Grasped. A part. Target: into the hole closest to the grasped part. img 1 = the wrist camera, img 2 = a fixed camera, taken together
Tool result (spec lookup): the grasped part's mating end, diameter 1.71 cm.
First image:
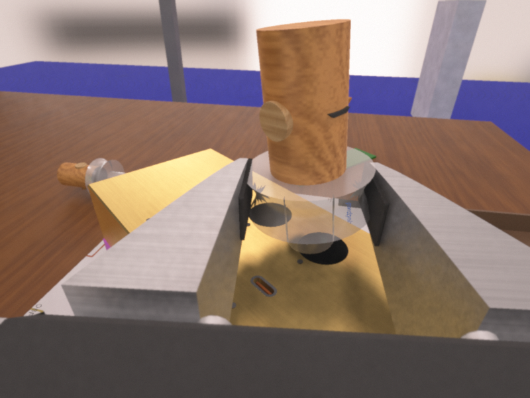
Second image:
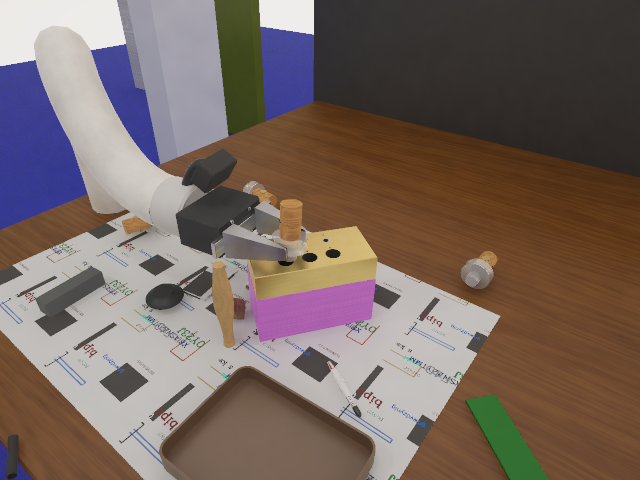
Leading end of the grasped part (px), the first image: (310, 239)
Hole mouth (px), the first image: (322, 247)
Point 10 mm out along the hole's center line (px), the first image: (325, 225)
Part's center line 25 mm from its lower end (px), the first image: (308, 178)
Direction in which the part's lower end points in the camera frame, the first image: [0.10, 0.85, 0.51]
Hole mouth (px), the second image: (286, 261)
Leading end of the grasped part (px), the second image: (289, 258)
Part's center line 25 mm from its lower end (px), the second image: (290, 239)
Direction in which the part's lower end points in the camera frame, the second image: [-0.06, 0.87, 0.48]
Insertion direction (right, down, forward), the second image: [-0.02, 0.82, 0.57]
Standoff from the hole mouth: 2 mm
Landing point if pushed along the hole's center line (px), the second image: (289, 259)
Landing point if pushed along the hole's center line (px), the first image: (309, 243)
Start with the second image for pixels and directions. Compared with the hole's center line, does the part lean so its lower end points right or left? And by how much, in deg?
3 degrees left
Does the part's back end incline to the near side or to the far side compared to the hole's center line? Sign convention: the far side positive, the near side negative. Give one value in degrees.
5
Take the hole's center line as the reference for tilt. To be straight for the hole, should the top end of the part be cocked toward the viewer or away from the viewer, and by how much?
Toward the viewer, 5°
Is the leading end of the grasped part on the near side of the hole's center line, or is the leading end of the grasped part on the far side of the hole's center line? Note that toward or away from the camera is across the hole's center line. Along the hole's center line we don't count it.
Far side
